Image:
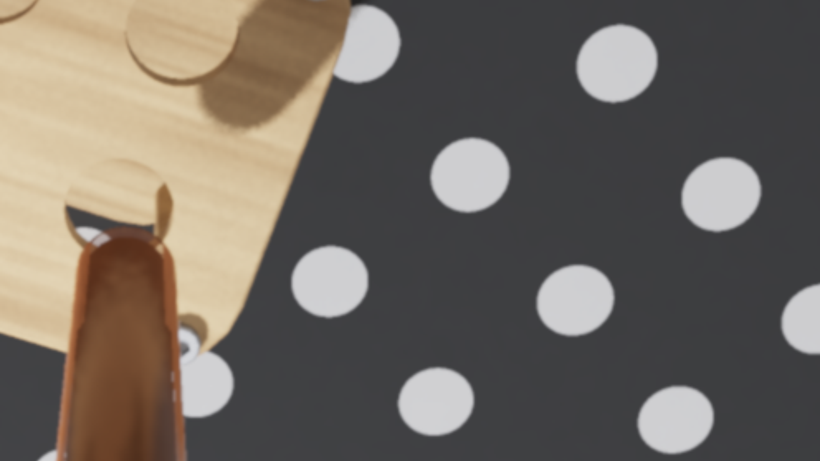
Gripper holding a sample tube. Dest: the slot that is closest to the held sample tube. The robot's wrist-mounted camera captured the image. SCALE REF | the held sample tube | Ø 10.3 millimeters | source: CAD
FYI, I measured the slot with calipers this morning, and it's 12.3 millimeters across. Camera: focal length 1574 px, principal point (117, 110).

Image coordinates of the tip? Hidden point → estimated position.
(126, 269)
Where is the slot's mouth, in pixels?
(118, 210)
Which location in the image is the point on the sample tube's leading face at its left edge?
(81, 268)
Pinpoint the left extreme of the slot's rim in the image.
(63, 208)
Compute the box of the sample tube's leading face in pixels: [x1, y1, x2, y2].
[81, 228, 170, 310]
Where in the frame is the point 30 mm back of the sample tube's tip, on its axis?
(122, 409)
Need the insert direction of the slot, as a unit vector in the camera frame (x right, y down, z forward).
[0.02, -0.29, 0.96]
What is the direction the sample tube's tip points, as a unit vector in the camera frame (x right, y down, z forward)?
[0.02, -0.29, 0.96]
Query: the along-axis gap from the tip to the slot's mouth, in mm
14.5 mm
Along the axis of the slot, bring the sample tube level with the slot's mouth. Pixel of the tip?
(127, 218)
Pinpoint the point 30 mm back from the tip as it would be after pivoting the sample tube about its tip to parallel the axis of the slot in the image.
(122, 409)
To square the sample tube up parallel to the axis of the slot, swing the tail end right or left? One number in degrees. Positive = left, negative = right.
0
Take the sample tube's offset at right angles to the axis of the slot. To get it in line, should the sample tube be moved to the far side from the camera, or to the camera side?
To the camera side, 0.9 mm.
